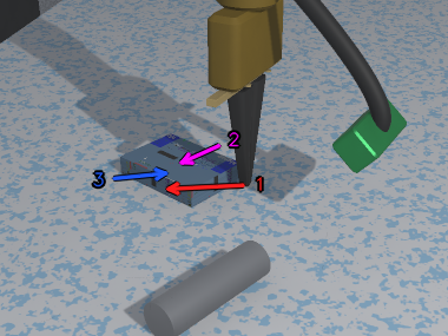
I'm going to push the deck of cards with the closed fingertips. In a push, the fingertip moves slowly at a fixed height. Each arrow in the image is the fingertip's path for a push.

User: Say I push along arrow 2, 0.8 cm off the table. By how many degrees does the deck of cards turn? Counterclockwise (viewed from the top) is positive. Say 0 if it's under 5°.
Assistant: 15
